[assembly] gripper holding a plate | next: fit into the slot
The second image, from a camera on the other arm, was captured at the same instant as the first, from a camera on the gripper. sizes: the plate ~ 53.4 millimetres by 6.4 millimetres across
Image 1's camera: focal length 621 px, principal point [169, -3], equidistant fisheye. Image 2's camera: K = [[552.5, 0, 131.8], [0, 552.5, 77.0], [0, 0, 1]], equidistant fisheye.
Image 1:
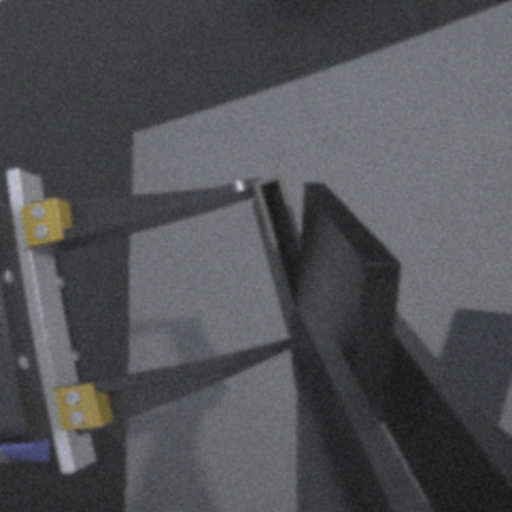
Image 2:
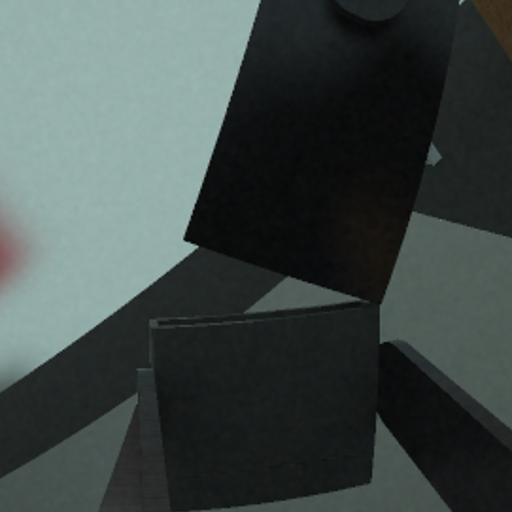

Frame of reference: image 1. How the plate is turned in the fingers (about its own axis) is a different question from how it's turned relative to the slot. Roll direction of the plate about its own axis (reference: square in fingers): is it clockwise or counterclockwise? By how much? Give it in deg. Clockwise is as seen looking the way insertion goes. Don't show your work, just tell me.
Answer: clockwise, 6°
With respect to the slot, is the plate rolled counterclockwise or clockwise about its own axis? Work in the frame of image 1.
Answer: clockwise
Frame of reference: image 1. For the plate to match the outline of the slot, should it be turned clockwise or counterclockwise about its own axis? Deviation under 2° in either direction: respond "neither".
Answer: counterclockwise
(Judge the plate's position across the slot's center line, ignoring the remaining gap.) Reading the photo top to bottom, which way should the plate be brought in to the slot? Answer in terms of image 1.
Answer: Toward the top
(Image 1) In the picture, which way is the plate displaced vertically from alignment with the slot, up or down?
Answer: Down
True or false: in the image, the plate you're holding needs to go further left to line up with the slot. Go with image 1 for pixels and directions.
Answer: True
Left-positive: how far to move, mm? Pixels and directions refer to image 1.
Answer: 5.3 mm
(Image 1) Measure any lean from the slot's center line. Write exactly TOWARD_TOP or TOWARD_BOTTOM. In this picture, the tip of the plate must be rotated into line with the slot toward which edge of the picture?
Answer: TOWARD_BOTTOM
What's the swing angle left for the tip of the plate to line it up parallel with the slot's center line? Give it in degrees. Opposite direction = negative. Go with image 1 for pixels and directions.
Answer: 0
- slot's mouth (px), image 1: [290, 254]
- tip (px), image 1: [308, 262]
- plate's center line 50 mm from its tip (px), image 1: [330, 314]
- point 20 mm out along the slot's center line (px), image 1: [294, 247]
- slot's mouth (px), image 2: [267, 315]
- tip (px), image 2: [281, 272]
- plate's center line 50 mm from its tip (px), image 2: [340, 87]
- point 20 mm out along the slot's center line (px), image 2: [265, 236]
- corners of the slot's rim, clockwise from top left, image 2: [156, 320], [361, 300], [372, 305], [158, 326]
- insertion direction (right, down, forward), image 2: [0.03, 0.98, -0.22]
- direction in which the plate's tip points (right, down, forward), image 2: [-0.33, 0.94, -0.13]
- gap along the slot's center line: 9.9 mm
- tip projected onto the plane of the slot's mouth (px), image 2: [282, 310]
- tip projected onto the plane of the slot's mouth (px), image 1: [306, 265]
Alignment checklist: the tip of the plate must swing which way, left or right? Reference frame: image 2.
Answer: right
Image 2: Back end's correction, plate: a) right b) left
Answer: b
